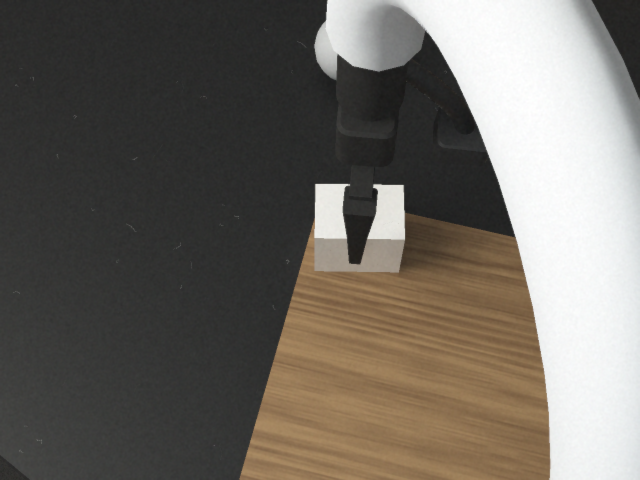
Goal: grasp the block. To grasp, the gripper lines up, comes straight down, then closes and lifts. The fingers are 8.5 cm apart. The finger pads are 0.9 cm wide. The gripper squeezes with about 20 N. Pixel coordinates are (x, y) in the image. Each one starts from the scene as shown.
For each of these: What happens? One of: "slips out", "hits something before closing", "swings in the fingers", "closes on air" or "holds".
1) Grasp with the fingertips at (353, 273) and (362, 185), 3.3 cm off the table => holds
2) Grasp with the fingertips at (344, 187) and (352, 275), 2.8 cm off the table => holds
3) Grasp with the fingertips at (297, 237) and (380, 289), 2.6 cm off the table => slips out
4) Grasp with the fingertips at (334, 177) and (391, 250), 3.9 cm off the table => hits something before closing
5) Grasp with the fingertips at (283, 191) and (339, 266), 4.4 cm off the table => slips out
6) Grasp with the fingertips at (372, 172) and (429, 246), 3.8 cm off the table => slips out
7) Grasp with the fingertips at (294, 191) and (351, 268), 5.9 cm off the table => slips out
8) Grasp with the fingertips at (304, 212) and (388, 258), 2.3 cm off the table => hits something before closing
